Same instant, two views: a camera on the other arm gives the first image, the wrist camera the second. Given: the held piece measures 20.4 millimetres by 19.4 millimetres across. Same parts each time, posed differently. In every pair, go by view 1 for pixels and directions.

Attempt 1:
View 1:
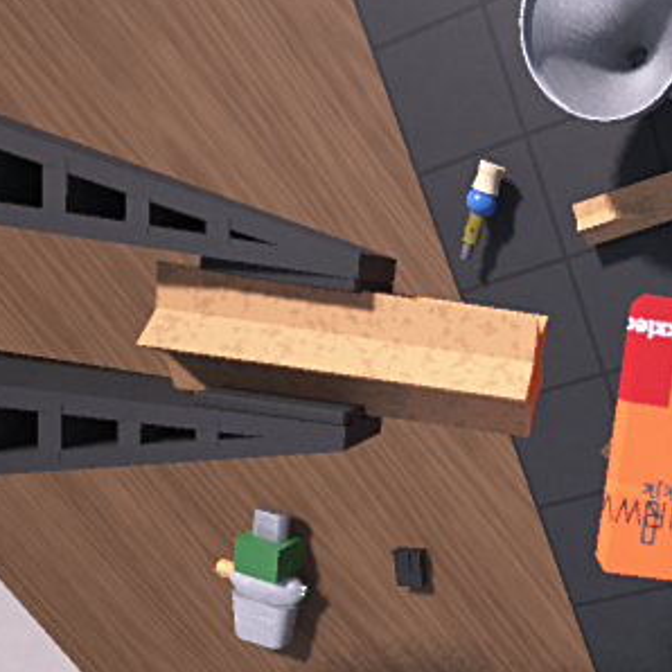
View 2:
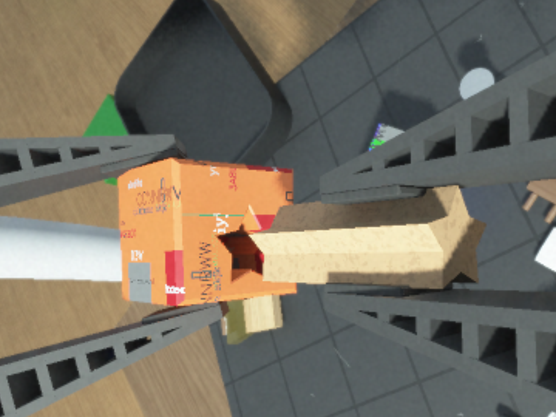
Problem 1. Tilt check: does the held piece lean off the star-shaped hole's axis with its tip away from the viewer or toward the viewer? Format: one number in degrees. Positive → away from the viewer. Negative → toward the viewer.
0

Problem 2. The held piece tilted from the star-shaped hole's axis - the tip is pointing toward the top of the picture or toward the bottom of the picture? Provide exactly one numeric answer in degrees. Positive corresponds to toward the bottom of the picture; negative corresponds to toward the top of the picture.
0

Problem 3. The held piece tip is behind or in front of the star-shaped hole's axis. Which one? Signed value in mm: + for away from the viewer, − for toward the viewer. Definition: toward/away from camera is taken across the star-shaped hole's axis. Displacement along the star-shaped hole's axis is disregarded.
0

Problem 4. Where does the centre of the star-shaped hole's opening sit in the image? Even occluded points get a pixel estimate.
(621,384)

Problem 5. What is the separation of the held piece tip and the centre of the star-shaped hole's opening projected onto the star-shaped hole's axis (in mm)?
14

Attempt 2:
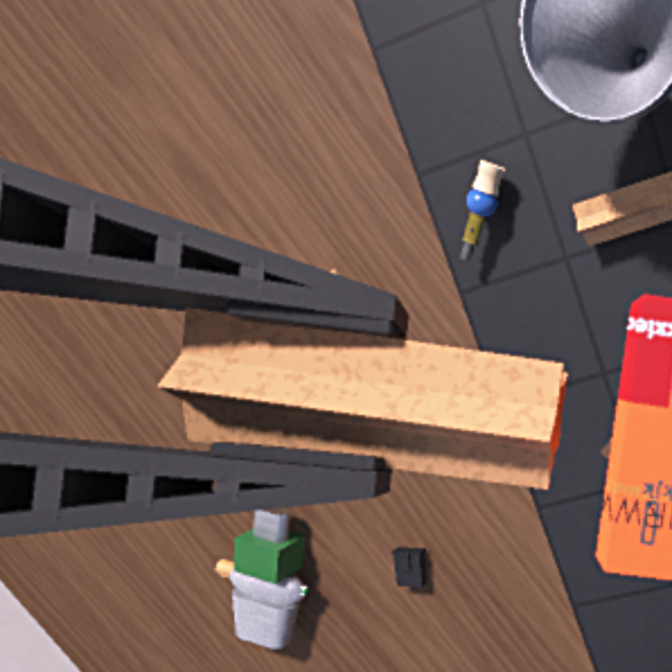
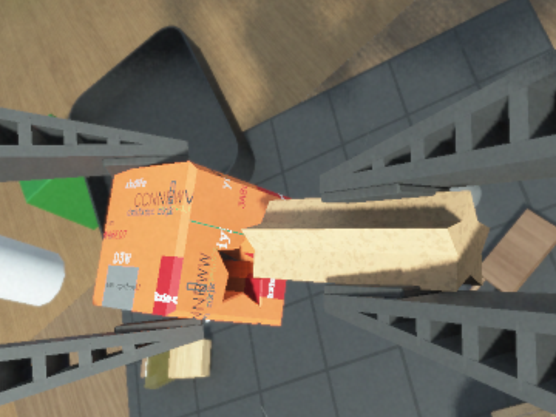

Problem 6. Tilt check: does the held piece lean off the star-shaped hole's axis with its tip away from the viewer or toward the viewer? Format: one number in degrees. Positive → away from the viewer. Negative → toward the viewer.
0

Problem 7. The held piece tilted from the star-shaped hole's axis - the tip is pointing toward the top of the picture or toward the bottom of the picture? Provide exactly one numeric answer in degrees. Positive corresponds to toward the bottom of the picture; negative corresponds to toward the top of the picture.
0

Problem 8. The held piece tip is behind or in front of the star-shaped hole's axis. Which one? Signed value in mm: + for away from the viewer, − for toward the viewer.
-1

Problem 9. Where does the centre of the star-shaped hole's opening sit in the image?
(621,384)

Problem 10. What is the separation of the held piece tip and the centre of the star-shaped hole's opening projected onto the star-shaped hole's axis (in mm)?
9

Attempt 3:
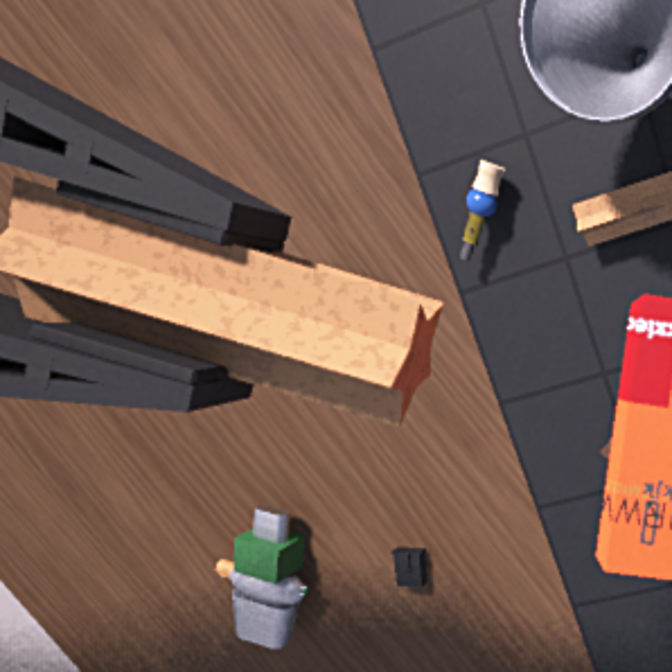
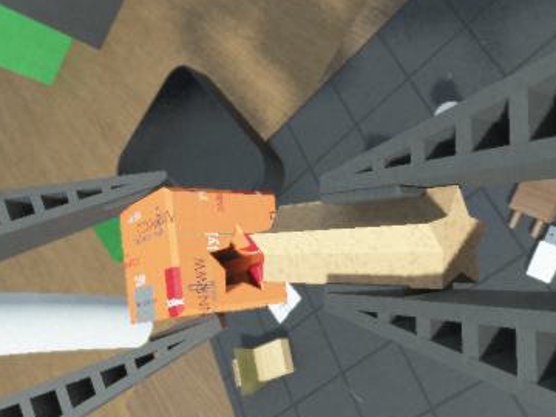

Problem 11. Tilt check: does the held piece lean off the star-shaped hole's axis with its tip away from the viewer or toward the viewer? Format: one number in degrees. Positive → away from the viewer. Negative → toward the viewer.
0

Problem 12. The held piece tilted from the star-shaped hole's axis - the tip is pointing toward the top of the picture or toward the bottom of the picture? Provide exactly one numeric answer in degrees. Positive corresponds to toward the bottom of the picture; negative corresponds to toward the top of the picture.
9

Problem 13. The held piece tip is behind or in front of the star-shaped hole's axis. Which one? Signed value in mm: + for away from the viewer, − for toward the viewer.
-7

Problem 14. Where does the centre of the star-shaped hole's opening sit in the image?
(621,384)

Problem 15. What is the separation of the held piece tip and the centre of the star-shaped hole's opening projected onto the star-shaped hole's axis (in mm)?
30

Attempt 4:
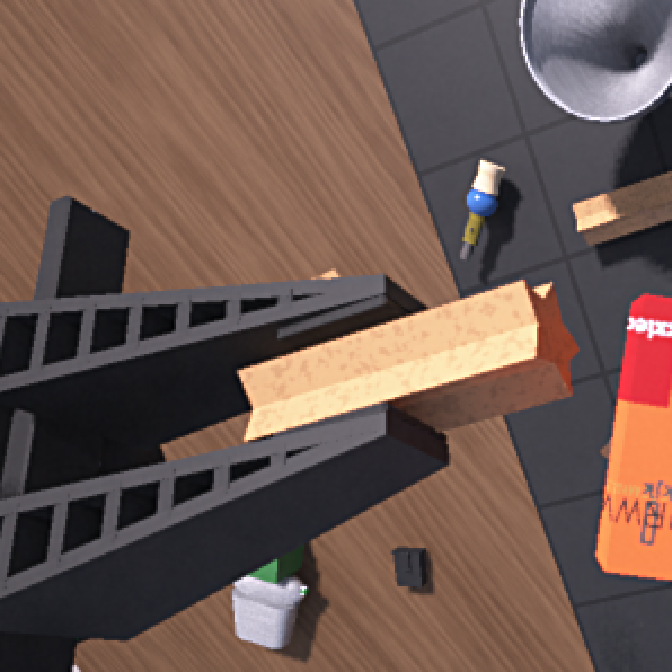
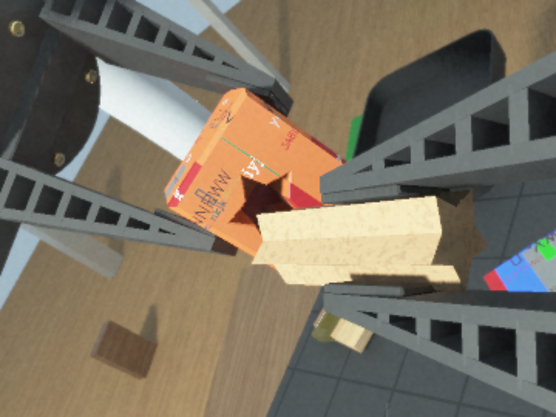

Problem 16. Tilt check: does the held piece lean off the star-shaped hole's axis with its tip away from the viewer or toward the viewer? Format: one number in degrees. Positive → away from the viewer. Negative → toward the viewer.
-17

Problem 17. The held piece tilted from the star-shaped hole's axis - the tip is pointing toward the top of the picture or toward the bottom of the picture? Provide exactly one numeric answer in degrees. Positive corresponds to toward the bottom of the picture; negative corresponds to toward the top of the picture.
-23

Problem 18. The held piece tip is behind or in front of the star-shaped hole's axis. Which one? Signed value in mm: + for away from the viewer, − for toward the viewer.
5

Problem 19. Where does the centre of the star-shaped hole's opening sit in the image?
(621,384)

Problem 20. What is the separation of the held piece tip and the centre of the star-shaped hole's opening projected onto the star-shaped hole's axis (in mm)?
12

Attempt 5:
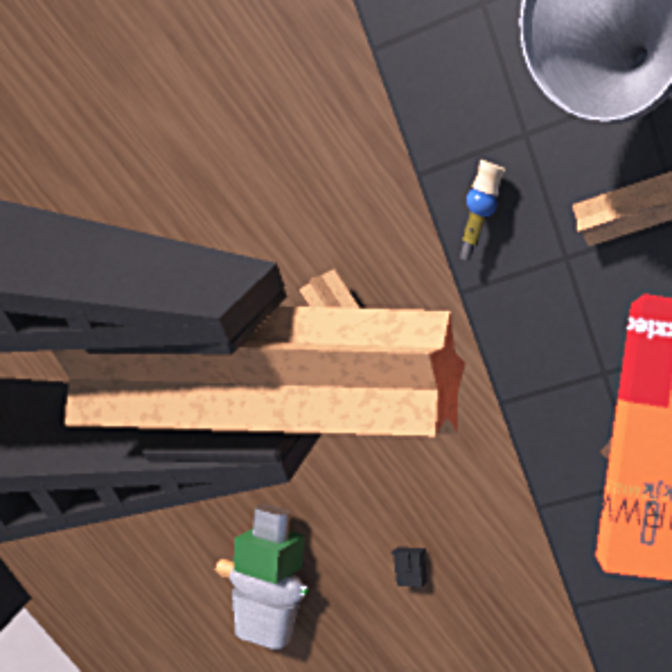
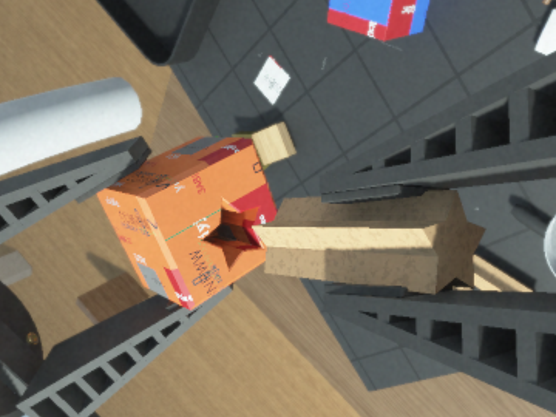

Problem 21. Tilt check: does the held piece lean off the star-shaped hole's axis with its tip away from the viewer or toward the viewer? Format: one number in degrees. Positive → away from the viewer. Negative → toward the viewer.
-4

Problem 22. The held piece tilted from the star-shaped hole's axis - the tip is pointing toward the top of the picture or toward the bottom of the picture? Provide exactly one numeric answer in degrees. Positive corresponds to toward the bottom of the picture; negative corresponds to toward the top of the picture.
-6

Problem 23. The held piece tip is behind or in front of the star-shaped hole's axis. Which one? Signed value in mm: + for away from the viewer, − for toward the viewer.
-1

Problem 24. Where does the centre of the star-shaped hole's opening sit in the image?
(621,384)

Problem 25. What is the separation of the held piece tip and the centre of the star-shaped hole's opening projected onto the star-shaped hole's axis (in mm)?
27
